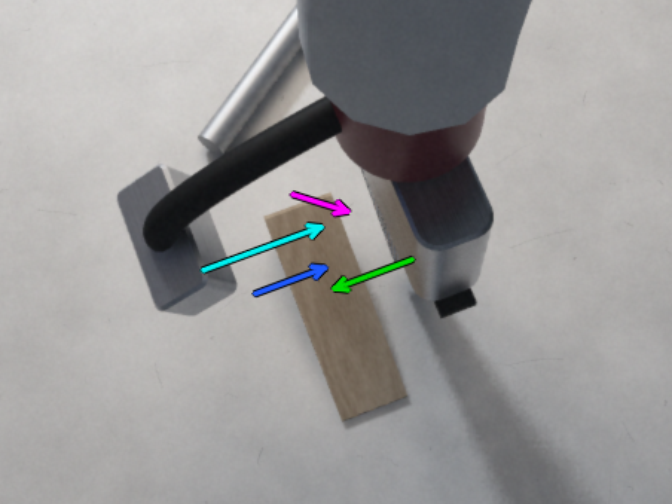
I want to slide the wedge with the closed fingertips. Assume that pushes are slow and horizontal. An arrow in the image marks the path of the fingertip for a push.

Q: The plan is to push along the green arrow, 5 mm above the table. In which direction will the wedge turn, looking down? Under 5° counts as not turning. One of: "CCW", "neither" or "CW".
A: neither
